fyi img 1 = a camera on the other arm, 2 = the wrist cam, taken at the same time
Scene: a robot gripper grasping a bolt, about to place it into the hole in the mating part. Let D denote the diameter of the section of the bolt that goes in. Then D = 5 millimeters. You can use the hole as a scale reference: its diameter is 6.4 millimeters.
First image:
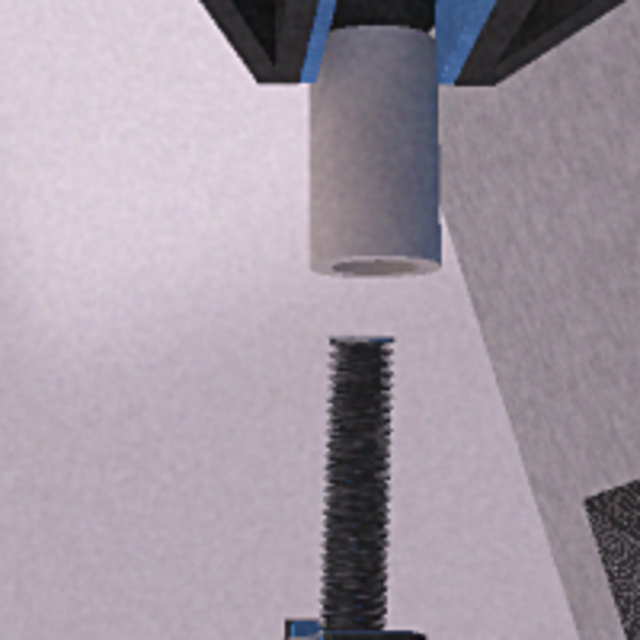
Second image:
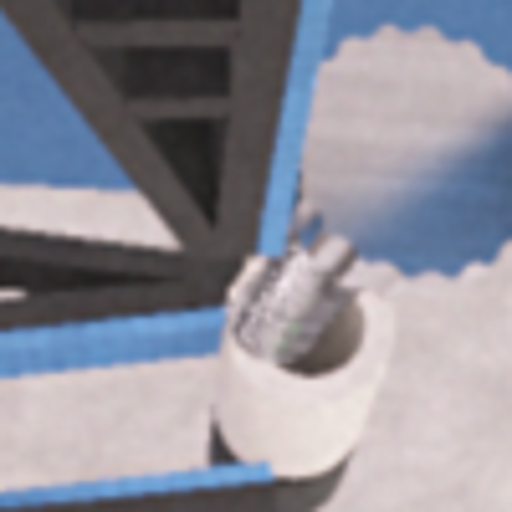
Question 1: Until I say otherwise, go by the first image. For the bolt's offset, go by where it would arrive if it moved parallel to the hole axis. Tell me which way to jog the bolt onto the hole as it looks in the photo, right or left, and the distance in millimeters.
Right, 1 millimeter
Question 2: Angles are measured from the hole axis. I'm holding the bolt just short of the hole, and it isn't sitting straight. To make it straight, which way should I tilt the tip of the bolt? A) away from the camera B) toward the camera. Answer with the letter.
A
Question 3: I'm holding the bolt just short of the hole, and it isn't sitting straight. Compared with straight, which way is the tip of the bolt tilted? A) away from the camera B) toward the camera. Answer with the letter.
B
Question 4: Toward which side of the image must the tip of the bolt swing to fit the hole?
Left
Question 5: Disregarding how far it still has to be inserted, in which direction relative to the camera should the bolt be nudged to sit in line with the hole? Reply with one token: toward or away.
away
